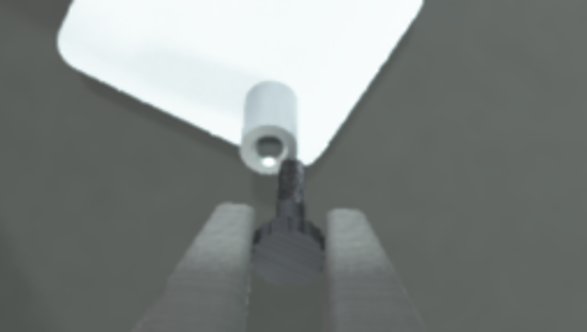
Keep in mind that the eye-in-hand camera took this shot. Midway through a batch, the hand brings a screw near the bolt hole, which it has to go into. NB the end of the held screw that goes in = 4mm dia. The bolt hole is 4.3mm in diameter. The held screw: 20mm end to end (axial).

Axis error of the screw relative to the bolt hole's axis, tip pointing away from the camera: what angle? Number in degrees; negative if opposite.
0
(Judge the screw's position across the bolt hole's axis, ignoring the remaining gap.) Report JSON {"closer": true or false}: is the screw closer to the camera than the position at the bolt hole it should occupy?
{"closer": false}
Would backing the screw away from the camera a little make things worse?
Yes
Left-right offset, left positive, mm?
-3.5 mm
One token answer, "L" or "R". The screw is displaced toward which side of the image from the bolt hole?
R
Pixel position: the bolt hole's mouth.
(269, 149)
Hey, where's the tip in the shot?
(292, 168)
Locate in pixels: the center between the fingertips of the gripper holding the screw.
(289, 224)
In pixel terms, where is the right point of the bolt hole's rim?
(283, 150)
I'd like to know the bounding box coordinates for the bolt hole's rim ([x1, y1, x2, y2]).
[254, 137, 283, 161]
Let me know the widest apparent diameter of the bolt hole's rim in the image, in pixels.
29 px
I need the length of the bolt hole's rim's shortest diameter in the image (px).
24 px
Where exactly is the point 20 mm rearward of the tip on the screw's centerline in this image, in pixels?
(288, 259)
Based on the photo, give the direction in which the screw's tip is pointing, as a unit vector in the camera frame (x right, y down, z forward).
[0.04, -0.48, 0.88]
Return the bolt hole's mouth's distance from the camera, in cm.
12.8 cm
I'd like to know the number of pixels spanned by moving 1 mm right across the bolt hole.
6.9
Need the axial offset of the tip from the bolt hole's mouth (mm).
1.3 mm
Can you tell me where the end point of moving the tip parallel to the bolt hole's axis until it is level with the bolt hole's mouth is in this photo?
(292, 162)
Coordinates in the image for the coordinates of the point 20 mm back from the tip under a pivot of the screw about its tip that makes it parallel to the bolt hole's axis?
(291, 258)
